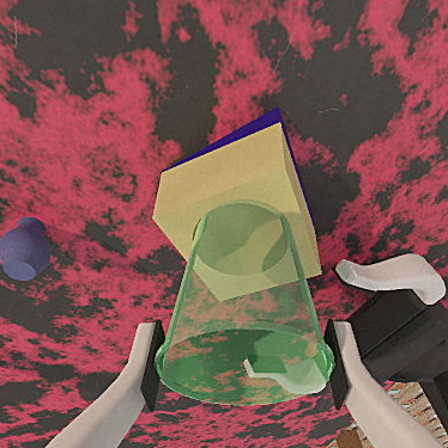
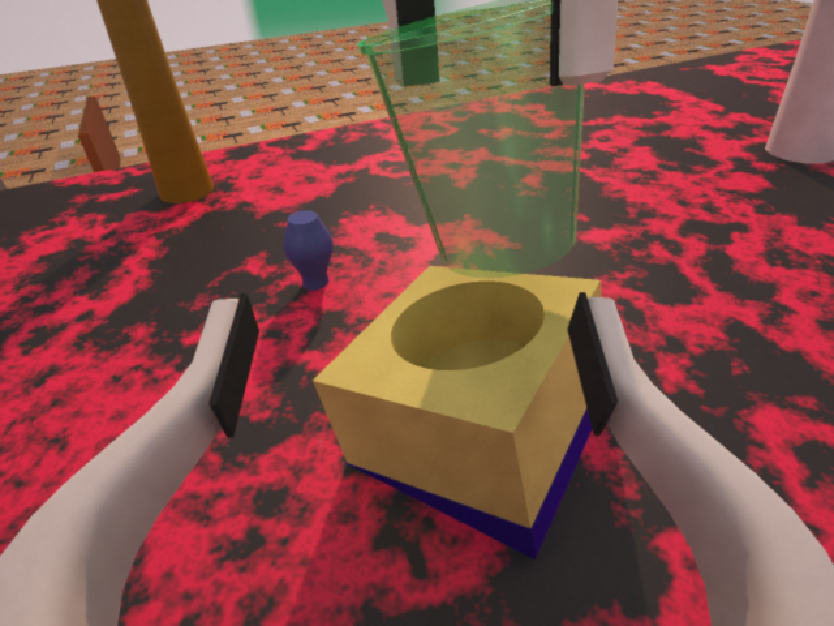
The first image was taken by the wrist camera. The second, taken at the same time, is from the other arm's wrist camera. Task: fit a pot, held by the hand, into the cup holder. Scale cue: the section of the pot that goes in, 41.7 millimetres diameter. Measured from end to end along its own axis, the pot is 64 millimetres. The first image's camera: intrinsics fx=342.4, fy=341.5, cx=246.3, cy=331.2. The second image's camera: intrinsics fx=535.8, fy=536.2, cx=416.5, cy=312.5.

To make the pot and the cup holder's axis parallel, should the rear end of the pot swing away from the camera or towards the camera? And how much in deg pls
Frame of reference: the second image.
0°
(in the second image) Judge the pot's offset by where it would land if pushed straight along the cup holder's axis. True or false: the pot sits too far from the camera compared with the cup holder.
True
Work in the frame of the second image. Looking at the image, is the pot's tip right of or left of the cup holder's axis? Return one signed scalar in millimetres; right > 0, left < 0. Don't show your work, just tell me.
+17
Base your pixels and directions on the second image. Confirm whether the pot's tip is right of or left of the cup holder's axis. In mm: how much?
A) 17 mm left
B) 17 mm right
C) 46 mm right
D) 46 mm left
B
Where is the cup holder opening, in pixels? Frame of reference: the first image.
(240, 243)
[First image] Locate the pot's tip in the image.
(244, 240)
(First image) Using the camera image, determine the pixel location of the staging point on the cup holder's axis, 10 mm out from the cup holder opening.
(240, 257)
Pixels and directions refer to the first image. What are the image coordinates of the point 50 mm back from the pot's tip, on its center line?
(244, 338)
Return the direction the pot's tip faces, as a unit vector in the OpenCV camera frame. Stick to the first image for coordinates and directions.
[-0.01, -0.85, 0.53]
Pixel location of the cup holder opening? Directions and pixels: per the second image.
(465, 320)
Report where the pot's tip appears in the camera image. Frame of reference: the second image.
(506, 244)
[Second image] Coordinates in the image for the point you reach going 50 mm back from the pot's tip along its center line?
(480, 74)
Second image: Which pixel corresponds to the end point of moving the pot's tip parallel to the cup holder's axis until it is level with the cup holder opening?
(514, 294)
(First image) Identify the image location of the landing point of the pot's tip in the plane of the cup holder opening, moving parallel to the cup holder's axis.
(244, 211)
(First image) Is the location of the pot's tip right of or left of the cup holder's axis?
Right
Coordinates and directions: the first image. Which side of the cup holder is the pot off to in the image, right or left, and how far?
Right, 2 mm
